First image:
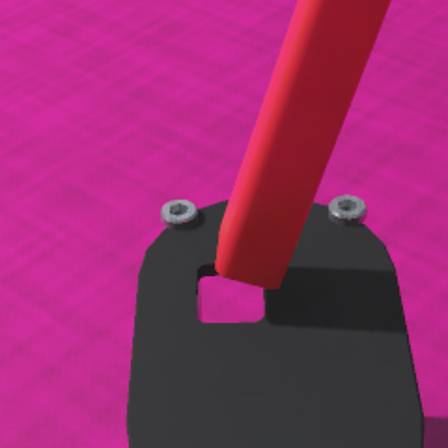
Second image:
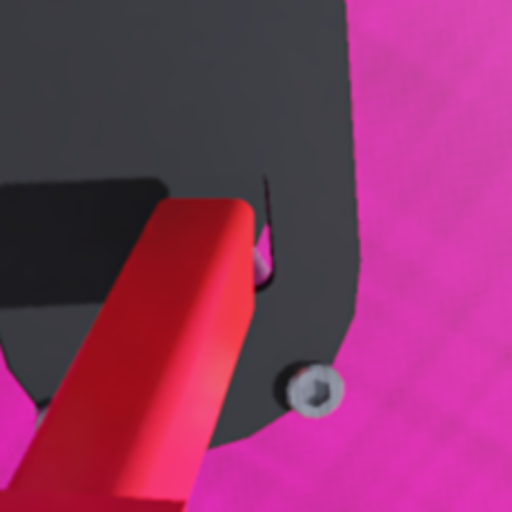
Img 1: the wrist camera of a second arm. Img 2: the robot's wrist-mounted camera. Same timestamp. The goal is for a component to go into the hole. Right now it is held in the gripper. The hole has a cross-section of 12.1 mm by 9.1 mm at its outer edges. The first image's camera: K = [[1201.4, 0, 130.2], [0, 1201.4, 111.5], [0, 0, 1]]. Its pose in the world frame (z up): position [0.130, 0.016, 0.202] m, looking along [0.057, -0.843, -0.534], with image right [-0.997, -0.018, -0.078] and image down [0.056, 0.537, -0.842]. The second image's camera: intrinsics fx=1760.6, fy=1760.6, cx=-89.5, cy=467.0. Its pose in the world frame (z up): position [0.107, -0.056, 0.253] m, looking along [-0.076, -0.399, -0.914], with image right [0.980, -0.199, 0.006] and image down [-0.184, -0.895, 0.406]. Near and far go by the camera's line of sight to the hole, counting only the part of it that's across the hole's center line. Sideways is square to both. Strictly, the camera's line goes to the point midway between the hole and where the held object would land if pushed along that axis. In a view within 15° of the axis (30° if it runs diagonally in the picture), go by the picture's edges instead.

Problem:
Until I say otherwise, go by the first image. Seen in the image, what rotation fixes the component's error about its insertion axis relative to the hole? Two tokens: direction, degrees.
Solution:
anticlockwise 4.5

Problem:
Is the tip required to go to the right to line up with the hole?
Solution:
no

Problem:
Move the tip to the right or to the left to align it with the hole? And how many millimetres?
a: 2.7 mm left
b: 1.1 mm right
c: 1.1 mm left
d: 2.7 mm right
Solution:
a

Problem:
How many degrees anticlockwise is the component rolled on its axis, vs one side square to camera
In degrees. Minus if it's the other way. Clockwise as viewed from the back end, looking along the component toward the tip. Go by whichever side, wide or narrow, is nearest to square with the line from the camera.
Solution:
9.2

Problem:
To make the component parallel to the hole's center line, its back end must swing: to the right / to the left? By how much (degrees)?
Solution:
17.4° left
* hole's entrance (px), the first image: (229, 292)
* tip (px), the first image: (248, 258)
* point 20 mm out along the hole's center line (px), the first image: (224, 172)
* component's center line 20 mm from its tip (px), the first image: (292, 137)
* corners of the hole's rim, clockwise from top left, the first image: (197, 263), (262, 262), (265, 322), (195, 323)
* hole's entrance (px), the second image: (223, 236)
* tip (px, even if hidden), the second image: (204, 258)
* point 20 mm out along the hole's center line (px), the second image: (263, 304)
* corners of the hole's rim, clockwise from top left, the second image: (168, 181), (266, 166), (276, 290), (181, 304)
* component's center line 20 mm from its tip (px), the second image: (168, 342)
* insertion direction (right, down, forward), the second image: [-0.01, -0.41, 0.91]
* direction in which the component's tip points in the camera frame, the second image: [0.29, -0.44, 0.85]
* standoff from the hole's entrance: 5.8 mm
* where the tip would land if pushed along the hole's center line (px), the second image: (194, 240)
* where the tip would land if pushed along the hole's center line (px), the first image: (249, 291)

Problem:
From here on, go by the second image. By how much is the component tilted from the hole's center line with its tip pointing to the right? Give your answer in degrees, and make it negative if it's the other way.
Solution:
16.3
